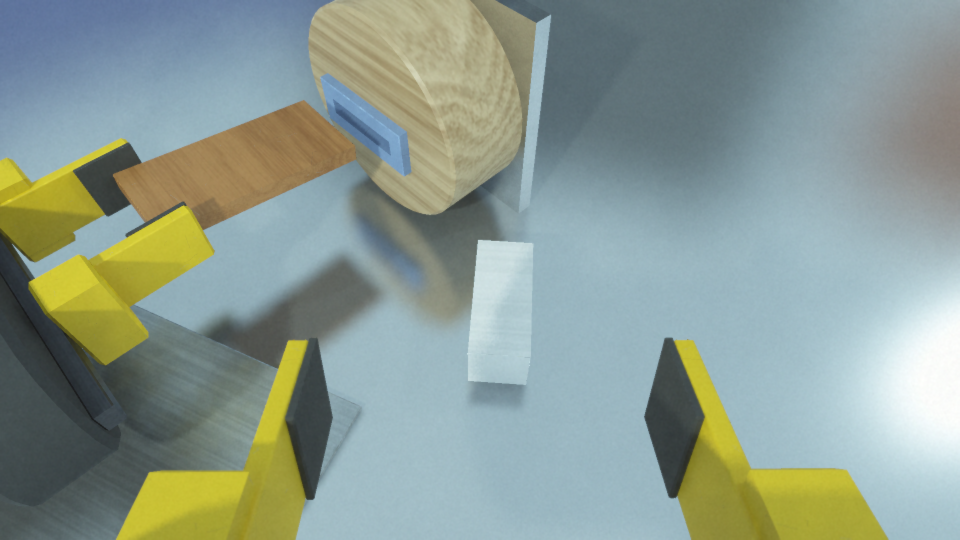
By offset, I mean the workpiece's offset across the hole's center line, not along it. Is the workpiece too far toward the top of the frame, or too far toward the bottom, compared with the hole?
Too far toward the top
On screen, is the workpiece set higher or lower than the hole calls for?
higher
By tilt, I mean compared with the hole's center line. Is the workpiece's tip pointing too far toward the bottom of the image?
Yes
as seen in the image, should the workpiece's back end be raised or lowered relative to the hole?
it should be lowered.
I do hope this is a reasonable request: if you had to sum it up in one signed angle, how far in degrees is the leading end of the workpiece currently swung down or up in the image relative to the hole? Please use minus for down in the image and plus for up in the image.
-6°
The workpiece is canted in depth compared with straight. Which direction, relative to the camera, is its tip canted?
Away from the camera
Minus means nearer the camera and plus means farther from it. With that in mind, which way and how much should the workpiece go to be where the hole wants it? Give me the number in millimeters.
+2.9 mm
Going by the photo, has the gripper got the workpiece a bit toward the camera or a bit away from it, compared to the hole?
A bit toward the camera, 2.9 mm.
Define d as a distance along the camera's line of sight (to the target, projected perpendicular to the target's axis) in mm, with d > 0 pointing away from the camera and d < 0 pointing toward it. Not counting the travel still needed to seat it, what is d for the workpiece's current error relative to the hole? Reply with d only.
-2.9
